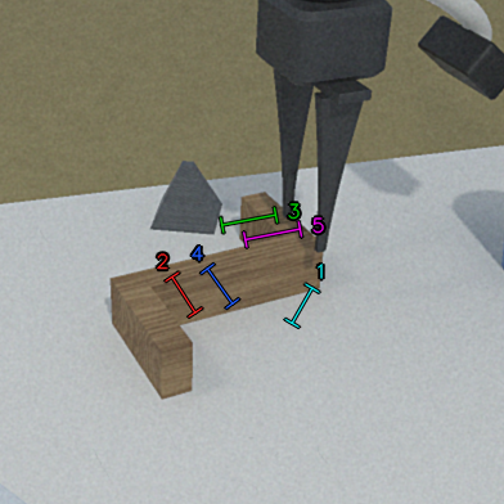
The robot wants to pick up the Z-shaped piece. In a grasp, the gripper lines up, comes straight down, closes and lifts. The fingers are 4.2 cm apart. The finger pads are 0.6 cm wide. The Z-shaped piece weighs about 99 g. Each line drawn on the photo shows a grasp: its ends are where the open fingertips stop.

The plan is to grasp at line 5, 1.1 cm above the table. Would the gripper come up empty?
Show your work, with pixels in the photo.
Open fingertips: (245, 239) and (300, 229)
Way in: clear.
The fingers overlap it by 2.3 cm from their tips.
Width at the pads: 1.8 cm
Once gripped, the pads press on it head-on.
Weight: about 99 g
Center of mass: (219, 283), 7.6 cm horizontally from the middle of where it's gripped
The pads can hold that.
Answer: No
